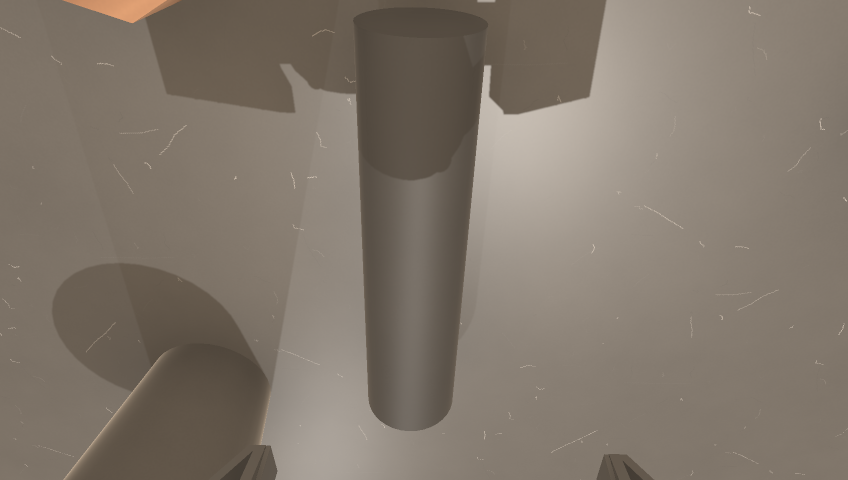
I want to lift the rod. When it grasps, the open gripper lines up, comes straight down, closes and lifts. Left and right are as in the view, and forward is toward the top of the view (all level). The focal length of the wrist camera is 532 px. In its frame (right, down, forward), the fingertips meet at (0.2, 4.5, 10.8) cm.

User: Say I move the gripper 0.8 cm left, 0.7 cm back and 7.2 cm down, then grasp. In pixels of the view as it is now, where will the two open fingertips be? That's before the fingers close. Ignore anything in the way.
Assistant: (312, 269) and (515, 273)

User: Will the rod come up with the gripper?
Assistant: No

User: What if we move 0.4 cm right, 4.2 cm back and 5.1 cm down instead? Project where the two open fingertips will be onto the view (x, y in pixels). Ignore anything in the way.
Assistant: (348, 396) and (551, 401)

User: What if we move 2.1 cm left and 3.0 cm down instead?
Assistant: (224, 347) and (485, 352)
